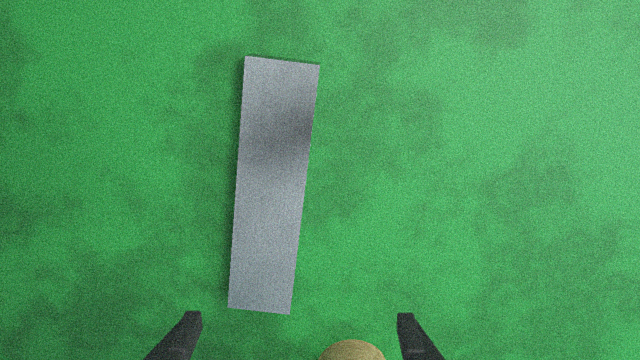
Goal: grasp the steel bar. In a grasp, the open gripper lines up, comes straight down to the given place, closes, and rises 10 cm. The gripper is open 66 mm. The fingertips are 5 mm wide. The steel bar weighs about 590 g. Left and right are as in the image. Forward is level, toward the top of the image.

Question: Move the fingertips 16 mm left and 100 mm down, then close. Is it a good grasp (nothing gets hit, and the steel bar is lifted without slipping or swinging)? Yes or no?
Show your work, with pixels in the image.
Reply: Open fingertips: (219, 208) and (341, 208)
Their height above the table: 4 mm
Way in: clear.
The fingers overlap it by 12 mm from their tips.
Width at the pads: 35 mm
Once gripped, the pads press on it about 5° from head-on.
Weight: about 590 g
Center of mass: (271, 191), 11 mm horizontally from the middle of where it's gripped
The pads can hold that.
Answer: Yes

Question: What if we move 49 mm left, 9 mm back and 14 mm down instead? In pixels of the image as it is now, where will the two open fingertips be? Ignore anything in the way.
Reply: (85, 314) and (259, 316)

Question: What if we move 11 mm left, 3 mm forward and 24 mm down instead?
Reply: (189, 276) and (360, 277)

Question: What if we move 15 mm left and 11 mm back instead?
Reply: (162, 346) and (351, 348)

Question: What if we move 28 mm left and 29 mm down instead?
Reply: (150, 274) and (315, 275)
